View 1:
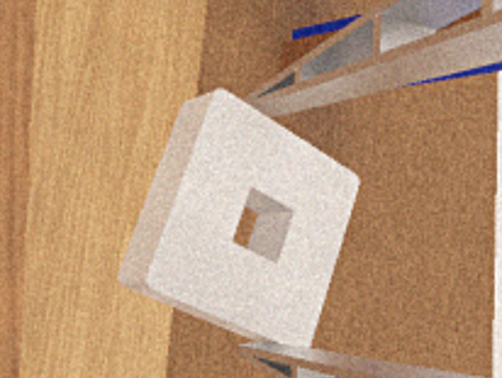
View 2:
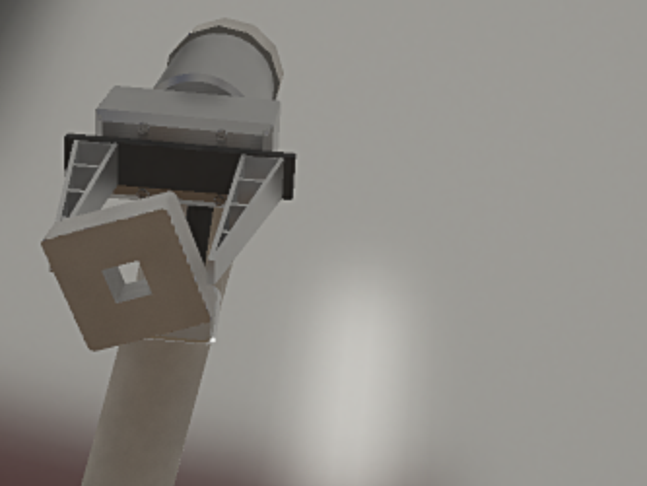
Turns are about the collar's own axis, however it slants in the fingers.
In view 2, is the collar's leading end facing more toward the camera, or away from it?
toward
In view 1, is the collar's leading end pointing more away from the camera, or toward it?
away
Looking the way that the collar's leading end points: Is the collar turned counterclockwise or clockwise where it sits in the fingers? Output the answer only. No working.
clockwise
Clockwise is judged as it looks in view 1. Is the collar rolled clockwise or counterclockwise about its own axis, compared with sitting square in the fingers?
clockwise
